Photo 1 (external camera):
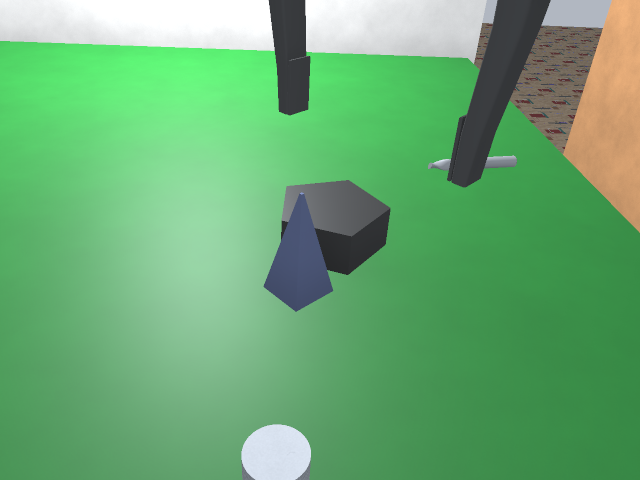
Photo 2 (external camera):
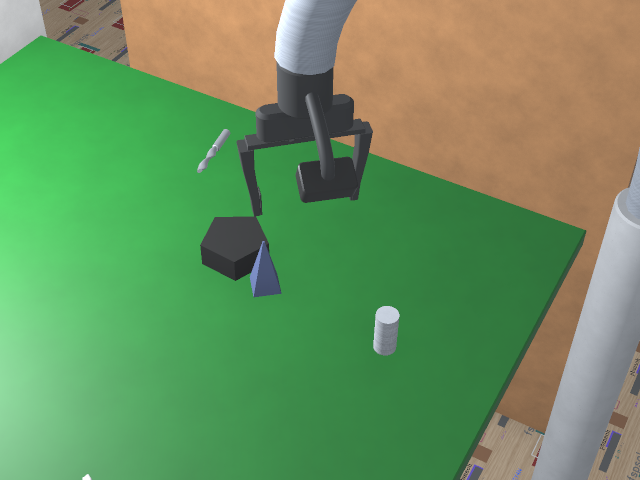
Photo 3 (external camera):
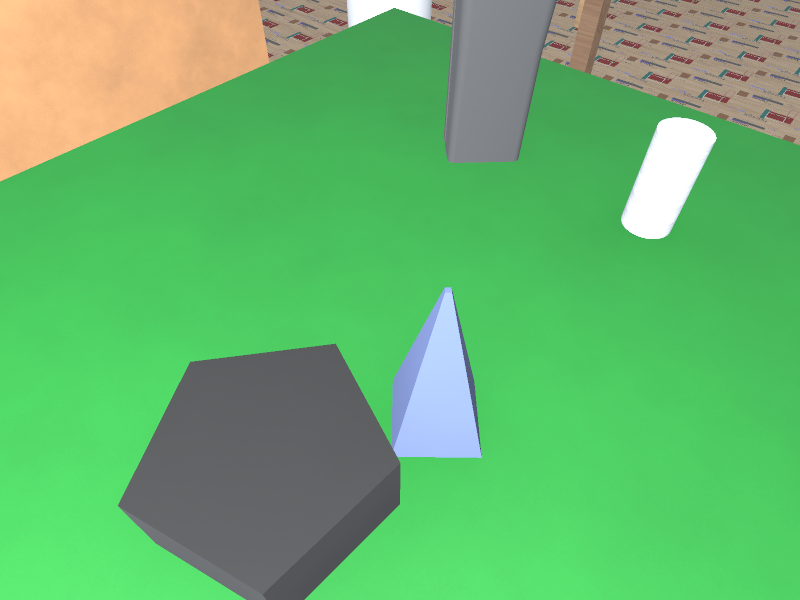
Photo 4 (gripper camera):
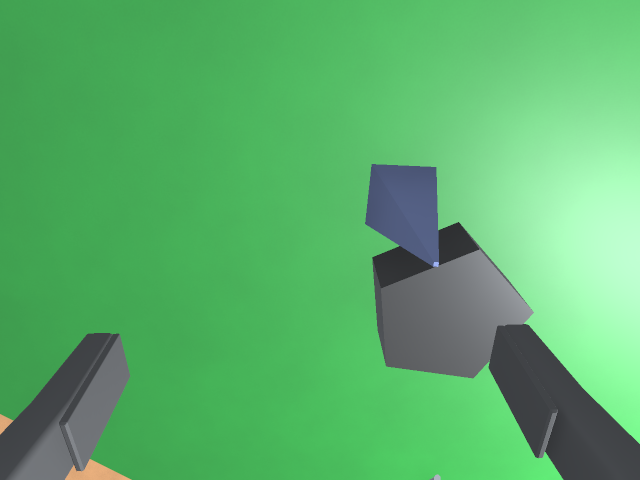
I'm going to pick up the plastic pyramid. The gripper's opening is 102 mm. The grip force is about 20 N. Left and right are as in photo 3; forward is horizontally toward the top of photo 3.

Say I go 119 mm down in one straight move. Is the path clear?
No.
